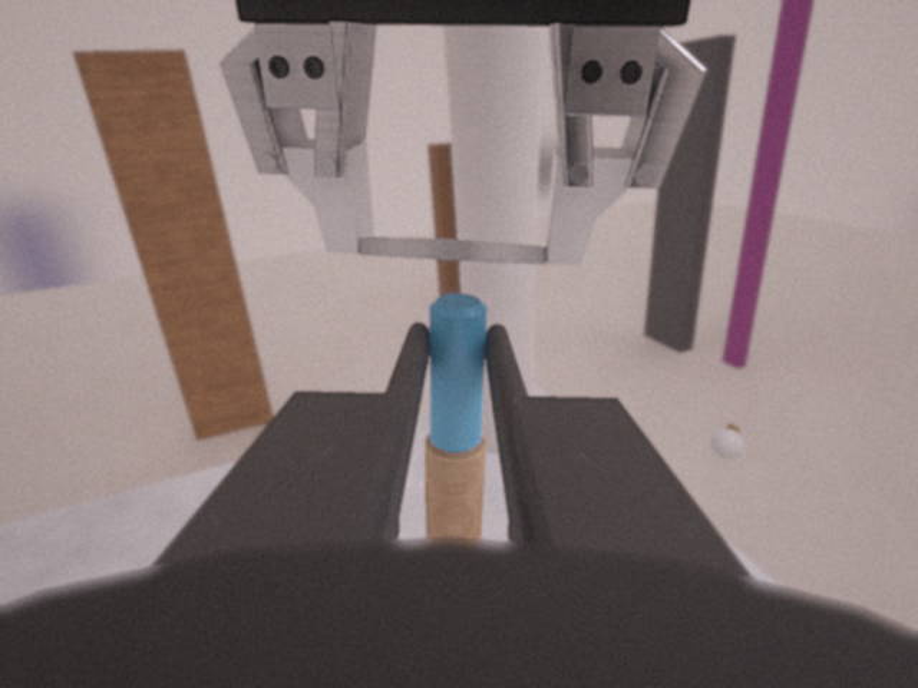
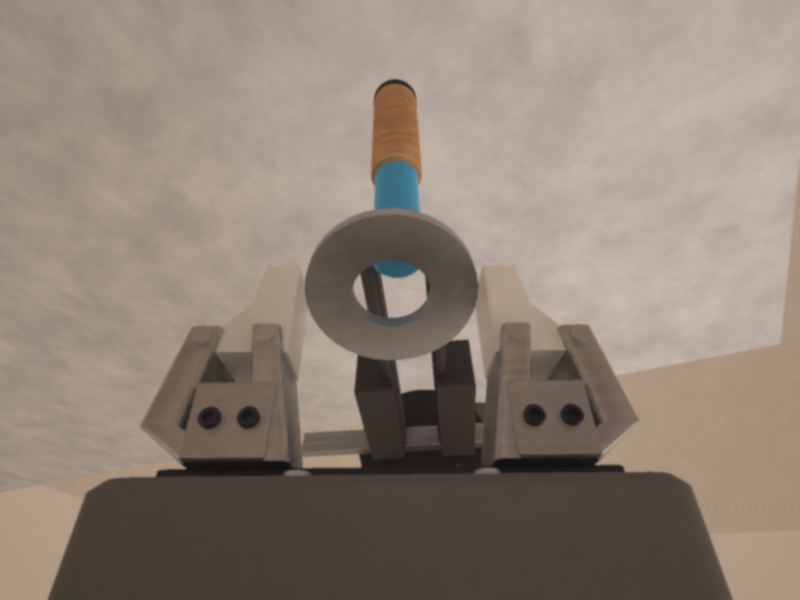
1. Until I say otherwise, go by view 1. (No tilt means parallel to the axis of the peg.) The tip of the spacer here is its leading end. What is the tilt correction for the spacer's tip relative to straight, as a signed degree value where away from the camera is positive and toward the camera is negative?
+15.8°
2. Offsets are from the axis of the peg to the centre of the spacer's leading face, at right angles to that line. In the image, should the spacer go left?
No
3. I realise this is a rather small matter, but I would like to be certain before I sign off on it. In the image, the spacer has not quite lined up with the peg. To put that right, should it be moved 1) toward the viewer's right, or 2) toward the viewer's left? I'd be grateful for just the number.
1
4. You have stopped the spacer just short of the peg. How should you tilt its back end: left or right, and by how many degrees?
Left, 1.8°
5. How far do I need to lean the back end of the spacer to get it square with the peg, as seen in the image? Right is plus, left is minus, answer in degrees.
-1.8°
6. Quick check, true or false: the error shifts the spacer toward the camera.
False
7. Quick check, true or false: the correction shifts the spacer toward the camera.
True
